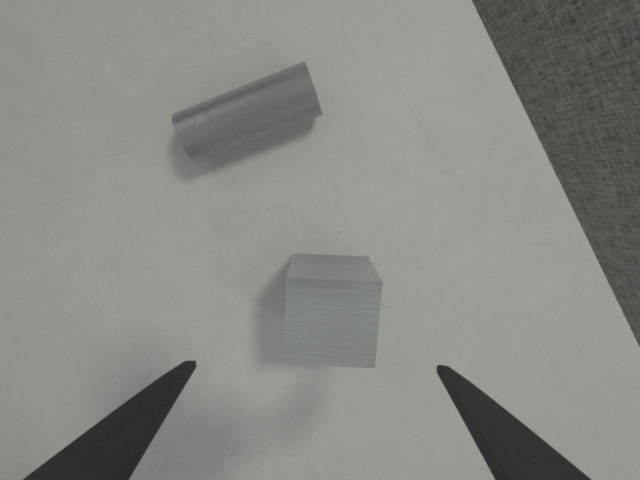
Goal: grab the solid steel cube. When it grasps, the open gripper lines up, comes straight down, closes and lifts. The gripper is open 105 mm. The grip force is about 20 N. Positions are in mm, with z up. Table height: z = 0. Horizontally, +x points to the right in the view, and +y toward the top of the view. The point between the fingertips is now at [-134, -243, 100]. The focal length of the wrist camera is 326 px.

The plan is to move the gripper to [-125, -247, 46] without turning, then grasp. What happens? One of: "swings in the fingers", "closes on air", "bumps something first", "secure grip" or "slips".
secure grip

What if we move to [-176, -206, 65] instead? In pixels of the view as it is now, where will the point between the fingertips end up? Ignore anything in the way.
[236, 260]

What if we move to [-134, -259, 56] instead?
[317, 345]

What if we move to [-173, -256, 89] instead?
[235, 375]

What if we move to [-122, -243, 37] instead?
[337, 306]

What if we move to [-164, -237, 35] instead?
[270, 295]

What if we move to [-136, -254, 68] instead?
[314, 349]

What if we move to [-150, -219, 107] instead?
[277, 321]
